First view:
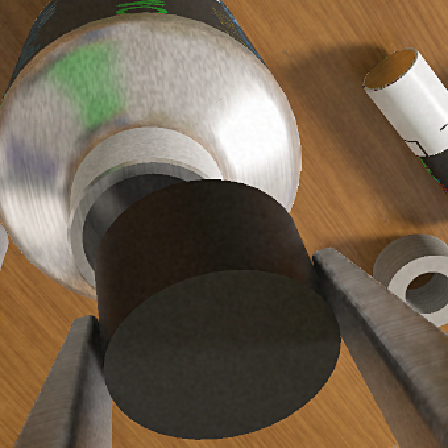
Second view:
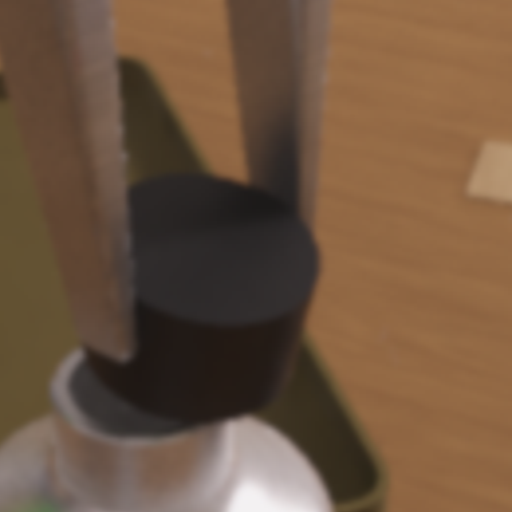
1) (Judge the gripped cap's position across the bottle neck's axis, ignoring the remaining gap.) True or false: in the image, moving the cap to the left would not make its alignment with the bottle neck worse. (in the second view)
True

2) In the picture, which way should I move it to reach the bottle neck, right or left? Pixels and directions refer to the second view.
left

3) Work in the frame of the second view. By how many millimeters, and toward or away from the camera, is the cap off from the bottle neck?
1.9 mm away from the camera.

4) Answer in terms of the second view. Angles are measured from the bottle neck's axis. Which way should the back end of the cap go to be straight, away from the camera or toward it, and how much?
Away from the camera, 8 degrees.

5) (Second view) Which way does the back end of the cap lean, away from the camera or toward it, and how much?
Toward the camera, 8 degrees.

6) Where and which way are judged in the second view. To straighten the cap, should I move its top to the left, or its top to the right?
Top to the left
